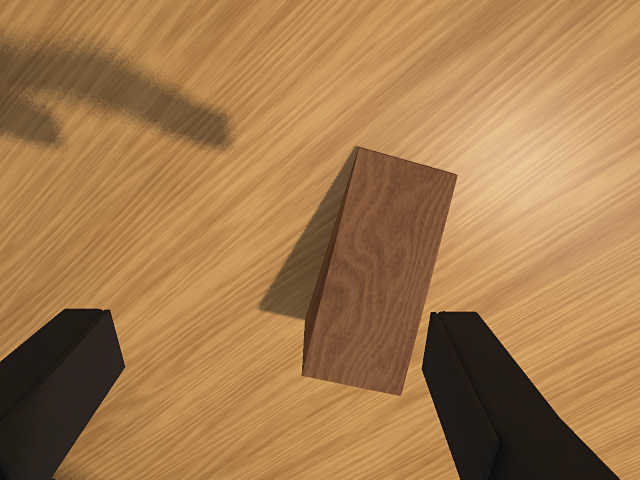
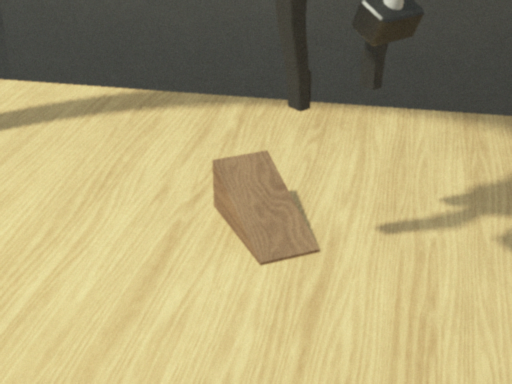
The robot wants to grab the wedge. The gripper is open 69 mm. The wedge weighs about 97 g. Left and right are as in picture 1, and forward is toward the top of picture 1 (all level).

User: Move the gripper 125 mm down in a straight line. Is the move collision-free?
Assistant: No.
